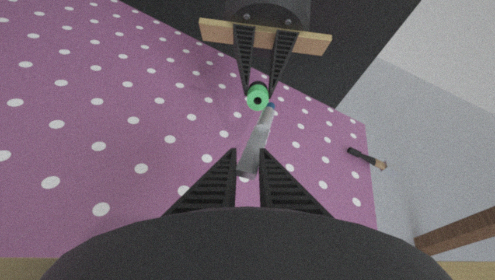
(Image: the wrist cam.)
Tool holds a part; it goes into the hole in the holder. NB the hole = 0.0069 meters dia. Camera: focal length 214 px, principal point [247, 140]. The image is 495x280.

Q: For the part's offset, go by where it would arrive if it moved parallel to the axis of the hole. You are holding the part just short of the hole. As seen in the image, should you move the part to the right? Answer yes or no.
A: No
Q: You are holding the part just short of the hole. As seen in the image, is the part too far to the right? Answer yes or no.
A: Yes
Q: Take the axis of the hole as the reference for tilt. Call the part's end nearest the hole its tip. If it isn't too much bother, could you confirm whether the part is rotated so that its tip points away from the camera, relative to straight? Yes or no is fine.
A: Yes
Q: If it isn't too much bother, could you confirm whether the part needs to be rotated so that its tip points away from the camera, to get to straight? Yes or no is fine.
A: No
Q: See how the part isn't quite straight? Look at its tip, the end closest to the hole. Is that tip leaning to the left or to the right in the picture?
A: Right
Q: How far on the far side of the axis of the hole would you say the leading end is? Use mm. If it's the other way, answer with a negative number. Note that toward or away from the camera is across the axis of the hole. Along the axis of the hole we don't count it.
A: -3
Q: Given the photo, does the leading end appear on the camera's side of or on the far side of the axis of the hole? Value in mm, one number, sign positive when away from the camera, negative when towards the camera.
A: -3
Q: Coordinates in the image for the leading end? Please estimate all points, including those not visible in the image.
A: [270, 106]
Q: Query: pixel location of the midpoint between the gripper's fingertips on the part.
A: [247, 159]
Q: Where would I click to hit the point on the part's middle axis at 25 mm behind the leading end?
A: [265, 120]
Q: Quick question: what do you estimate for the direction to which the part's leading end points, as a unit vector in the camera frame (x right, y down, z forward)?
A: [0.23, -0.50, 0.84]
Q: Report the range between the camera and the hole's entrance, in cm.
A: 17.8 cm
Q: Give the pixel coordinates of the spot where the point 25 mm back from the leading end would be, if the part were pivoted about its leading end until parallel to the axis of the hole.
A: [272, 122]
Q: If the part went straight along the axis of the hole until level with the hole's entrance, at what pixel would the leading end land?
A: [269, 97]
